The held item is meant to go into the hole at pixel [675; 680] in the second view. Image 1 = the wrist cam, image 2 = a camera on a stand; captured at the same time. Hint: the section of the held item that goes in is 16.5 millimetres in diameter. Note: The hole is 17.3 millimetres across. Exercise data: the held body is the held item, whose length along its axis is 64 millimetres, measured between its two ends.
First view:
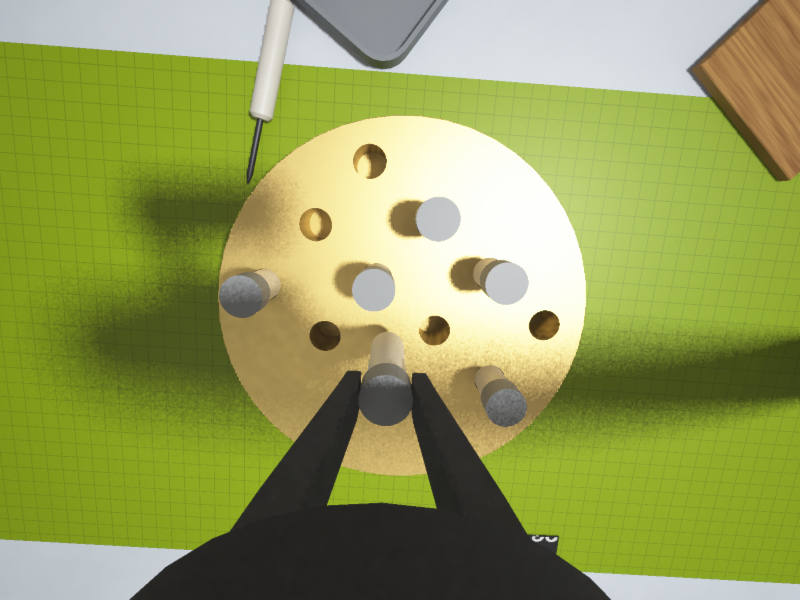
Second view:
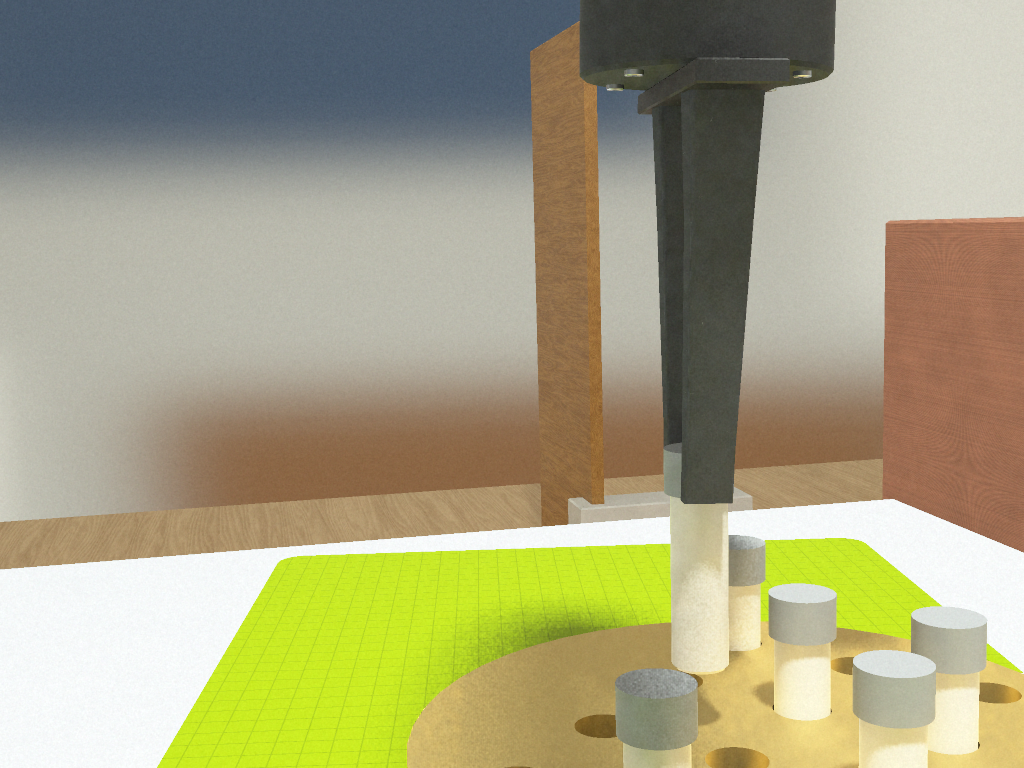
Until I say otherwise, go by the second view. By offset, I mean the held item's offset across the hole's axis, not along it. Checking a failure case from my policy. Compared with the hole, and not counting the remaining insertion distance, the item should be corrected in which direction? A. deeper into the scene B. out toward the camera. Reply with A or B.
A
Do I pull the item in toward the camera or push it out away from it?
Push it out away from the camera, 34.0 mm.
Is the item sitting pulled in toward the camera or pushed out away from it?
Pulled in toward the camera, 34.0 mm.
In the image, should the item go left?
Yes
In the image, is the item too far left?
No
